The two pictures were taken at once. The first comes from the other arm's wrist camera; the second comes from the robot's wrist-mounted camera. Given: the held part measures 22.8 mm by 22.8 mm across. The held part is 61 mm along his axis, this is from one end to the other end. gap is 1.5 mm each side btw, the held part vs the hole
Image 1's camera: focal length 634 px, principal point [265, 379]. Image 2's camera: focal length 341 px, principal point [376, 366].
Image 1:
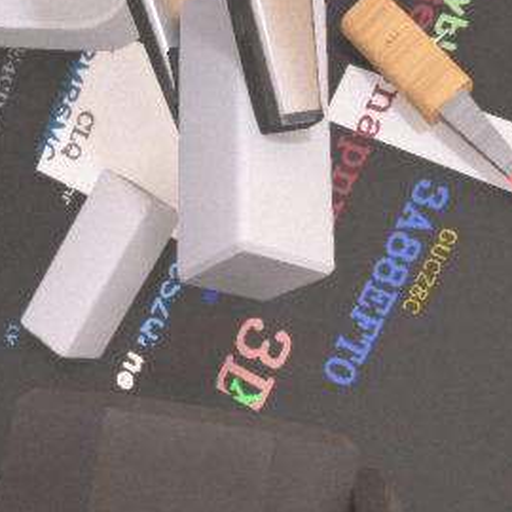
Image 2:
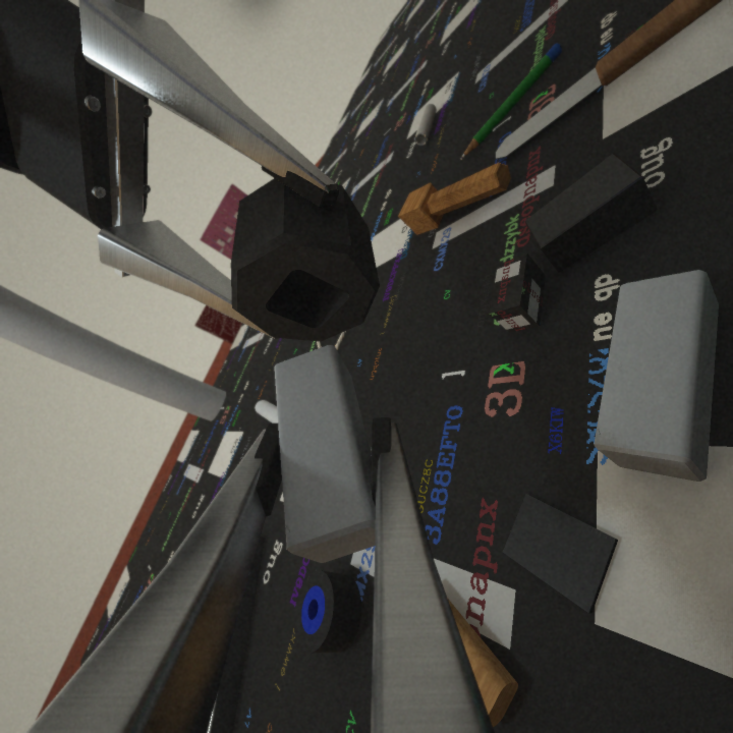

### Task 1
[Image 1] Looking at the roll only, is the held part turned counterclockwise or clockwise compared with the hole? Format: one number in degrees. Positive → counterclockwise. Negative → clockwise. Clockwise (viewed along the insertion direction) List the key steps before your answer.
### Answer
Across its leading end, its midline runs from [210, 267] to [295, 288]
Matched to the hole, that would run from [238, 260] to [269, 294]
So it's rolled about 36° clockwise
=> -36
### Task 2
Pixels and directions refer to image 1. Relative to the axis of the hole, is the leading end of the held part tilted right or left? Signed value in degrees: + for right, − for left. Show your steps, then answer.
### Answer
Leading end at [255, 278]
30 mm back along its center line: [253, 135]
If it were straight, that would be at [277, 132]
The difference has a component of 23.3 px left
At about 5.05 px/mm, that's 23.3 / 5.05 = 4.6 mm
Its back end leans asin(4.6 / 30) = 9° that way, so its leading end points right
=> +9
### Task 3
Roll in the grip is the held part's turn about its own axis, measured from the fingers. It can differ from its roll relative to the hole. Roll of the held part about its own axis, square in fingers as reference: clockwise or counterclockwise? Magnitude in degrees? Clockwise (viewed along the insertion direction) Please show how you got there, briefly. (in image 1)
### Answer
Across its leading end, its midline runs from [210, 267] to [295, 288]
Square in the fingers, that would run from [205, 270] to [301, 286]
So it's rolled about 11° counterclockwise
=> counterclockwise, 11°
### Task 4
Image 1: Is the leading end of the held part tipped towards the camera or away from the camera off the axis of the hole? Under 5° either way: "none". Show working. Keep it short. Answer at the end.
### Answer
Leading end at [255, 278]
30 mm back along its center line: [253, 135]
If it were straight, that would be at [277, 132]
The difference has a component of 4.6 px away from the camera
At about 2.58 px/mm, that's 4.6 / 2.58 = 1.8 mm
Its back end leans asin(1.8 / 30) = 3° that way, so its leading end points towards the camera
=> none
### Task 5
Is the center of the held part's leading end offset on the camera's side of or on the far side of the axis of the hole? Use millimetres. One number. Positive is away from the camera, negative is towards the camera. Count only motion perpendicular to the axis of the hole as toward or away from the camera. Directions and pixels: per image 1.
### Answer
+3.2
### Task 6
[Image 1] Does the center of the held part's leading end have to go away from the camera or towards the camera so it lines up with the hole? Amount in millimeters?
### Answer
towards, 3.2 mm
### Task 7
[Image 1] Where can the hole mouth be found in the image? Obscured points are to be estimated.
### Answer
[196, 416]
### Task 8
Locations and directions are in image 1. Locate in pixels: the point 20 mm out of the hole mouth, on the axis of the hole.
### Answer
[213, 309]
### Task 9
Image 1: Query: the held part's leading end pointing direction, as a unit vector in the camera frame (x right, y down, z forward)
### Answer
[0.02, 0.98, -0.18]
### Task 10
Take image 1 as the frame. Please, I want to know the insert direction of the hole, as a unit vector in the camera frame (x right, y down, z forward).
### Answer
[-0.14, 0.98, -0.13]
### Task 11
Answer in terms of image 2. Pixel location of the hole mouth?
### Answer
[307, 301]
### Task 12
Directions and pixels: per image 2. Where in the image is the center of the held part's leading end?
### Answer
[314, 370]
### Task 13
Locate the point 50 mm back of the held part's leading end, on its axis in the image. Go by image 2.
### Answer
[336, 503]
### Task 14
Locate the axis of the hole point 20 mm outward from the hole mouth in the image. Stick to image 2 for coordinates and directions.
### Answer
[308, 341]
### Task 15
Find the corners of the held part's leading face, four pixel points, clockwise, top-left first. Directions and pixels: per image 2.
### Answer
[276, 363], [330, 344], [348, 376], [300, 393]
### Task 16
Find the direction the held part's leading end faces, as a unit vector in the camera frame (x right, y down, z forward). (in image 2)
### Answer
[-0.24, -0.75, 0.62]
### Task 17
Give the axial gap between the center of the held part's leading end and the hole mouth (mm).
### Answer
27.9 mm
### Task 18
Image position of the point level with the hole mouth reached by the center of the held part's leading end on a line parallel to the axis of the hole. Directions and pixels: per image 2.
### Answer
[312, 314]
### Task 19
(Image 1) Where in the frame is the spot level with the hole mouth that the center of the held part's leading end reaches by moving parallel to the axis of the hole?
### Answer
[233, 423]
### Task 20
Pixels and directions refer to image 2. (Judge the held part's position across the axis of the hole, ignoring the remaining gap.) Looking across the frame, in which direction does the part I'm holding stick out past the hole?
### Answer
To the right.
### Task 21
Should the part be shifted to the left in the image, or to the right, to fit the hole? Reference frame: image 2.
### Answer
It should be shifted to the left.
